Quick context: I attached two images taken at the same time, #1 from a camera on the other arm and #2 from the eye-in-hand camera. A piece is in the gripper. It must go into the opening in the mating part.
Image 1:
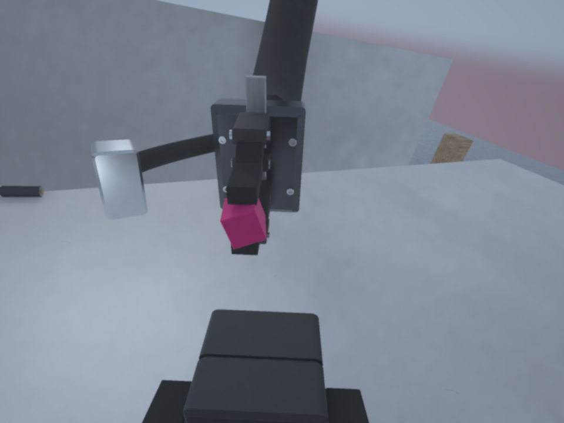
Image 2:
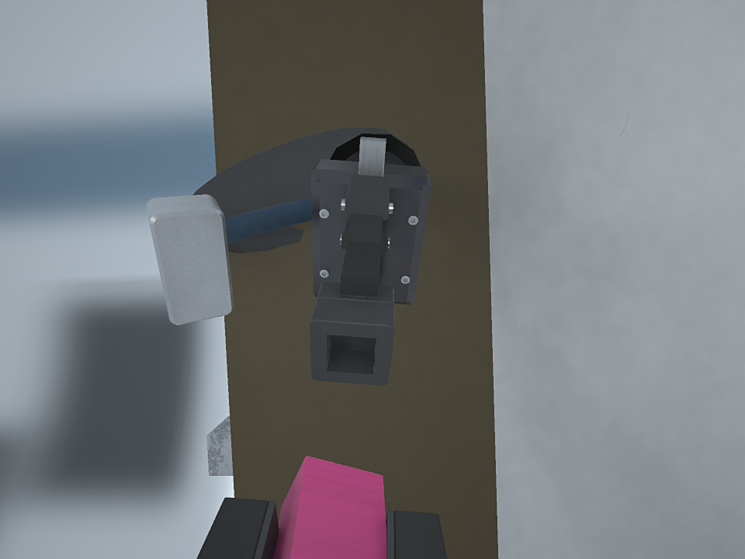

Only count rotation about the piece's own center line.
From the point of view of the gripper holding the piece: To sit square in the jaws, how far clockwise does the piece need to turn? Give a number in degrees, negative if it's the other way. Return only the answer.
-19

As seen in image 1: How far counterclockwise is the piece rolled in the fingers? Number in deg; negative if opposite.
19

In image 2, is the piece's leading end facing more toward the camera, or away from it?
away

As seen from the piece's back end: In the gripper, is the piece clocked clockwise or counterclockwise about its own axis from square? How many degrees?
19° clockwise
